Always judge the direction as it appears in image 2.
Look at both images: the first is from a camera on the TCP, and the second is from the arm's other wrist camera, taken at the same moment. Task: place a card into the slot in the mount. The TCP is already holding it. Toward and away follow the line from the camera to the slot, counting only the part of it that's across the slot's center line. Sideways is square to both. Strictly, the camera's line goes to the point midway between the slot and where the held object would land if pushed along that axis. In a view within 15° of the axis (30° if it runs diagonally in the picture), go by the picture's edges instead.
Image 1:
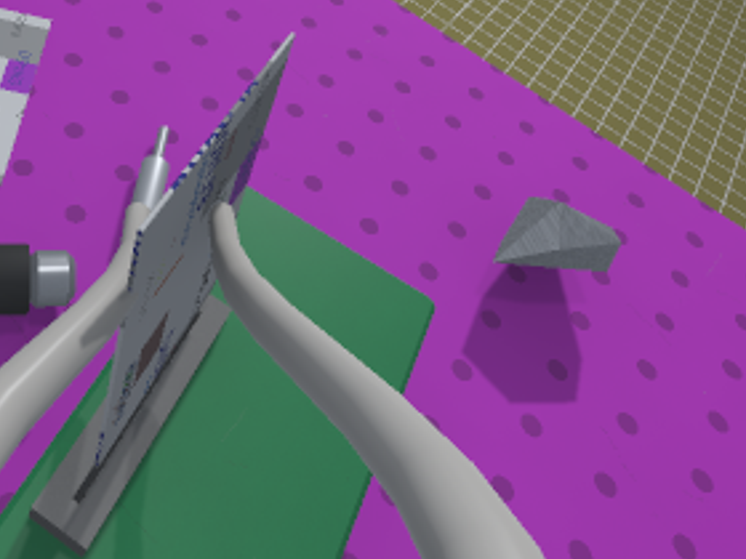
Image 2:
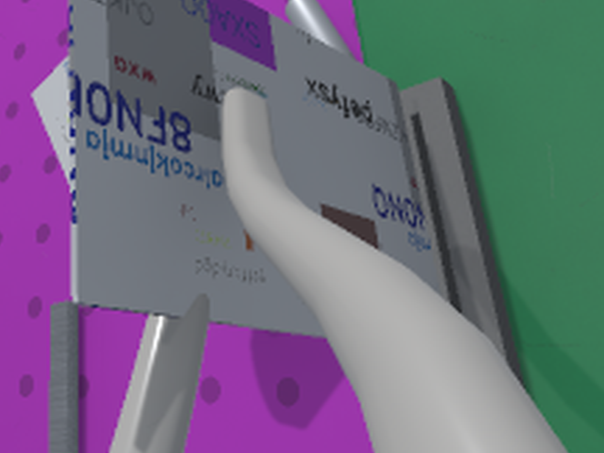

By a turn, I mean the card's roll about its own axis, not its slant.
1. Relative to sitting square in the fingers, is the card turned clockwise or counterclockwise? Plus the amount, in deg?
clockwise, 30 degrees
